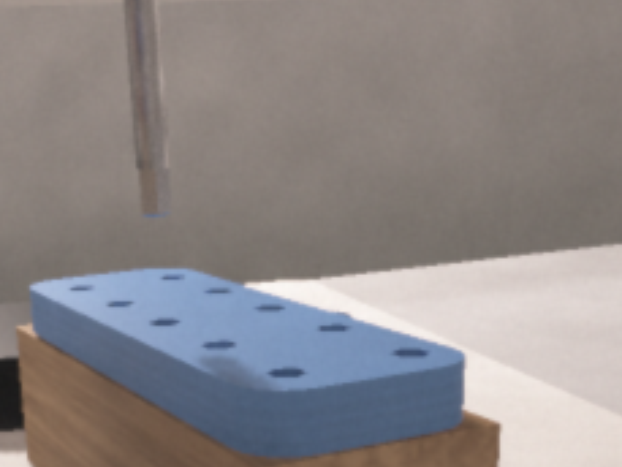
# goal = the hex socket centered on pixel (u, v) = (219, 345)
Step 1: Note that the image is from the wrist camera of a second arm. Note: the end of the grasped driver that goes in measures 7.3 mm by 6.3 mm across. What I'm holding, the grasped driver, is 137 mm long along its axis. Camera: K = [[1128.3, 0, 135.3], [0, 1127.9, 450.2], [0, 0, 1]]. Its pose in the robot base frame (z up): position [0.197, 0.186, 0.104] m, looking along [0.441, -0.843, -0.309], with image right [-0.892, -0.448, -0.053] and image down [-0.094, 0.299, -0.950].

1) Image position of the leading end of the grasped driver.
x=156, y=214
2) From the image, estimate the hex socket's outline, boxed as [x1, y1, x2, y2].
[201, 341, 236, 348]
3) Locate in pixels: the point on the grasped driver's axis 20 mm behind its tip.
x=149, y=118
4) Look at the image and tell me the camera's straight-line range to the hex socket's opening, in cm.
23.1 cm
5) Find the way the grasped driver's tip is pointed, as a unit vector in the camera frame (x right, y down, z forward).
[0.08, 0.93, 0.37]
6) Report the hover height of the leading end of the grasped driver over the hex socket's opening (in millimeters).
24.2
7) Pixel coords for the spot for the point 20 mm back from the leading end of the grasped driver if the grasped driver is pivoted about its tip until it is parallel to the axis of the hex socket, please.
x=152, y=118
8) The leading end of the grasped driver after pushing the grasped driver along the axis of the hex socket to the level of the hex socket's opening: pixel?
x=161, y=324
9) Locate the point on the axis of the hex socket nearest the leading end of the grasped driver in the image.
x=215, y=224
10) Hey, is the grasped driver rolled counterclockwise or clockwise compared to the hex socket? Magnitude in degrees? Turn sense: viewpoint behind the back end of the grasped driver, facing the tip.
Hard to tell from this view: somewhere between 34° clockwise and 4° counterclockwise. A closer look or another angle would help.
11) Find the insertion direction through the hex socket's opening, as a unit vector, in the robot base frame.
[0.00, 0.00, -1.00]
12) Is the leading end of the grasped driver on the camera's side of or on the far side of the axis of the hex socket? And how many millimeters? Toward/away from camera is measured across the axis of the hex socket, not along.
Unclear from this view: probably between 14.0 mm to the far side and 25.0 mm to the far side. A closer look or another angle would help.
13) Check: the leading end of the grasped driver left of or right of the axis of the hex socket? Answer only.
left
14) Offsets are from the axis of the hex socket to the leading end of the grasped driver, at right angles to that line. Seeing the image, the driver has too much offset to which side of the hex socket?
The left
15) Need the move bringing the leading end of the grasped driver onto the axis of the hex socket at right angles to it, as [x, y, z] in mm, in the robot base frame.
[-20.7, 16.3, 0.0]
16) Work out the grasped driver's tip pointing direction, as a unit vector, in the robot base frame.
[0.01, -0.07, -1.00]
